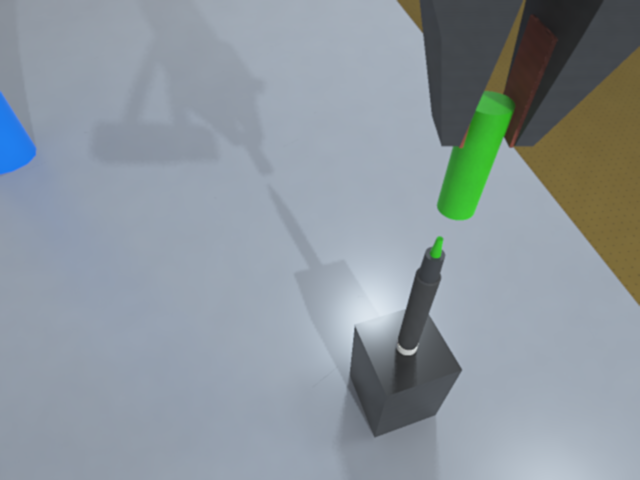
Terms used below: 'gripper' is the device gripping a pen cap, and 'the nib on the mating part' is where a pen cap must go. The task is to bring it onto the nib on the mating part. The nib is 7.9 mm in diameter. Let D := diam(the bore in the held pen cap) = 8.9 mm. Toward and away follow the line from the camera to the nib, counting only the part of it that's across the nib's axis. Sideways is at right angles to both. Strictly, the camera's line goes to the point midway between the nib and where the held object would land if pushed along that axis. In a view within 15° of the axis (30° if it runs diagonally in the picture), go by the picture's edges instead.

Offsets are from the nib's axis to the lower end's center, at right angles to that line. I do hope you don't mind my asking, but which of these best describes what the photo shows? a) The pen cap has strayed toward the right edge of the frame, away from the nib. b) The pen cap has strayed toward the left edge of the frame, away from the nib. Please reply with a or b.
a
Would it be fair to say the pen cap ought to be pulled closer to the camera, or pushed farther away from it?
pulled
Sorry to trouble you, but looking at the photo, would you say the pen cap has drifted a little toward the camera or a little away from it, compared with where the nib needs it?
away
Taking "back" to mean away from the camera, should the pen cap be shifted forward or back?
forward
